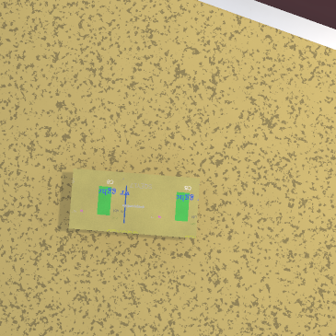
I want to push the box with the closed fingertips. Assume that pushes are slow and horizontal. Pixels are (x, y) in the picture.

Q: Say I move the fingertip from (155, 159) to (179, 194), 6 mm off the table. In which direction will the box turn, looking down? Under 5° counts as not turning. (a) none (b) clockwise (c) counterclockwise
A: b
